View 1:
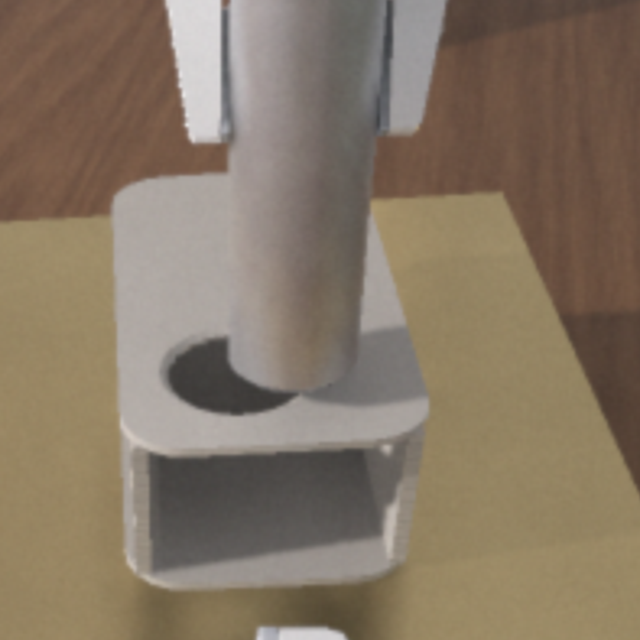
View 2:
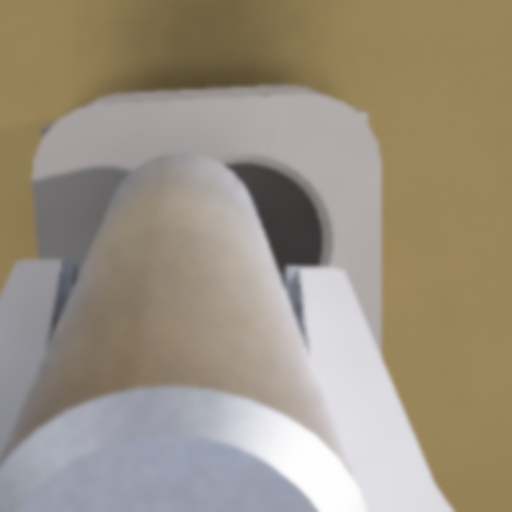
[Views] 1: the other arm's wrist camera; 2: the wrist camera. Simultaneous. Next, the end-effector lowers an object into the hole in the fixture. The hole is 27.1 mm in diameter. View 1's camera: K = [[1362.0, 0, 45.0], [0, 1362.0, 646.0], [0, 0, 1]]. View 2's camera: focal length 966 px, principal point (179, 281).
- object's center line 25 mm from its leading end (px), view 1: (297, 240)
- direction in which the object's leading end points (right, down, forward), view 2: [0.01, -0.26, 0.97]
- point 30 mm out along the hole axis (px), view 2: (250, 288)
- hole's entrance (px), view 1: (237, 369)
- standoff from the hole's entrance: 4 mm
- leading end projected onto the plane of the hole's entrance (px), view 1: (291, 380)
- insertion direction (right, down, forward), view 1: [0.07, 0.70, 0.71]
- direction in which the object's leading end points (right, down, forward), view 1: [0.09, 0.71, 0.70]
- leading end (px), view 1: (292, 362)
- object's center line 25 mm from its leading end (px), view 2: (180, 261)
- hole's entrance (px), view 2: (242, 244)
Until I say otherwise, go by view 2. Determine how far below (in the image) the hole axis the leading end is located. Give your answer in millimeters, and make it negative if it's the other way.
-4
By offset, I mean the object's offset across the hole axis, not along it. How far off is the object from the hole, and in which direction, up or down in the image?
4 mm up
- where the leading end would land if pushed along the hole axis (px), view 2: (182, 220)
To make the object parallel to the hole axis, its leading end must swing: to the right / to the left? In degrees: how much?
right, 1.0 deg
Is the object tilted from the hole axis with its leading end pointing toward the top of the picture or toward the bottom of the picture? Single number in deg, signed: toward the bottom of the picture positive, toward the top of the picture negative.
-1.0
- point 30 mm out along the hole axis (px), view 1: (242, 226)
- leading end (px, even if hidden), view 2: (181, 225)
